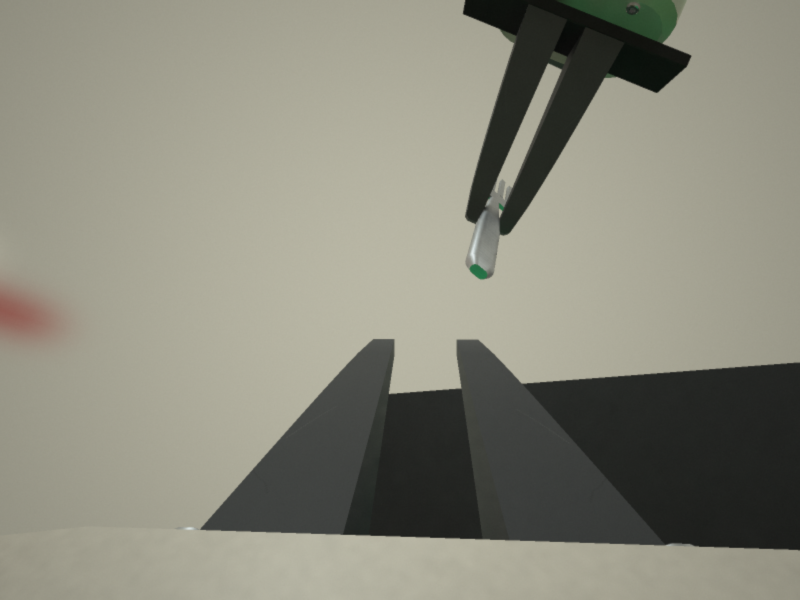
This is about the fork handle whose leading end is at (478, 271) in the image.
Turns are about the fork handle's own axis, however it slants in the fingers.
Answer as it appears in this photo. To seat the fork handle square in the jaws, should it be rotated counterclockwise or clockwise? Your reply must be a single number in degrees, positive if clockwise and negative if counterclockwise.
-18
